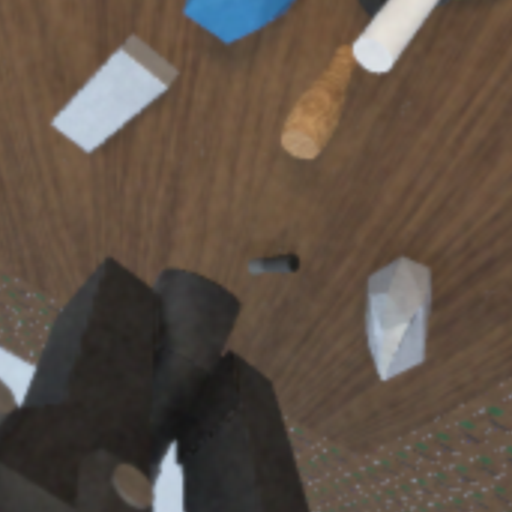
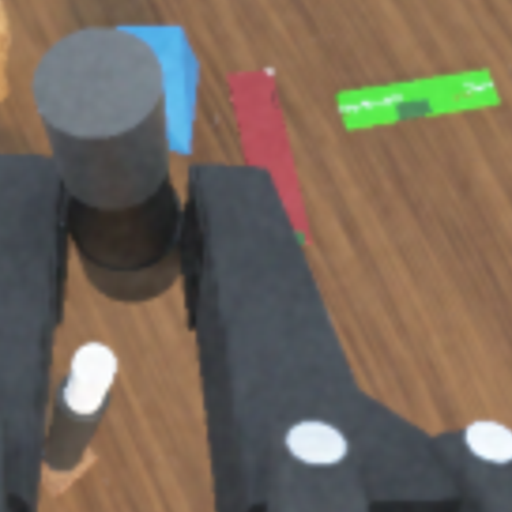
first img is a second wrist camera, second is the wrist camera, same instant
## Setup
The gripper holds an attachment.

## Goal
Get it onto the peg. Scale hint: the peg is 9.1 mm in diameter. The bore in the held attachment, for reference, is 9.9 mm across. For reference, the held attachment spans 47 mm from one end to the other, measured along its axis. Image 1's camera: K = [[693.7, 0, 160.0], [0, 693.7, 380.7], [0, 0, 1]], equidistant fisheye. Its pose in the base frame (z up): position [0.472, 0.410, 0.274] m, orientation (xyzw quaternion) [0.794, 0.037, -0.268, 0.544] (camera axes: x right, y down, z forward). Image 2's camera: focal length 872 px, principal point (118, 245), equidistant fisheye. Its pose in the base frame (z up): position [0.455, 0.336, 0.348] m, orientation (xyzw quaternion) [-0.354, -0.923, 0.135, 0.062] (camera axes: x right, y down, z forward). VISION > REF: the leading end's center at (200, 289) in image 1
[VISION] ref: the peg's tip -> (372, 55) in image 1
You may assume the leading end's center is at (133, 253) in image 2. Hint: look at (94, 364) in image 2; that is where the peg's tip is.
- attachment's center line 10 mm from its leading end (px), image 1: (176, 342)
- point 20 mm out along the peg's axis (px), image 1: (330, 112)
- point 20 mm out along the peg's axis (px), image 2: (103, 339)
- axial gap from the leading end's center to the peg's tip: 66.9 mm
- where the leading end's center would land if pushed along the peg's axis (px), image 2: (93, 365)
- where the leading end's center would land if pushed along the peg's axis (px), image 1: (373, 55)

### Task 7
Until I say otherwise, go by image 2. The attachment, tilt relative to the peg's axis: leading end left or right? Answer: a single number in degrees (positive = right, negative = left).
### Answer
11.5

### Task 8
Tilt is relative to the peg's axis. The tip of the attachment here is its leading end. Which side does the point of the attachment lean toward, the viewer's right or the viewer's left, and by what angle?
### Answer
The viewer's right, 11.5°

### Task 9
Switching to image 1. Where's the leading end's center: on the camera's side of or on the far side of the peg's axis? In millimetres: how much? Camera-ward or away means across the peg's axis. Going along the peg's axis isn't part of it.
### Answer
0.1 mm to the camera's side

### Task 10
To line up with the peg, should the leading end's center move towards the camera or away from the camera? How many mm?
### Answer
0.1 mm away

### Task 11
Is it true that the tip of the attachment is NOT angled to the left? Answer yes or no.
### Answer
no

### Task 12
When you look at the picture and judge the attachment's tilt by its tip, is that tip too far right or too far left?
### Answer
The tip is too far left.
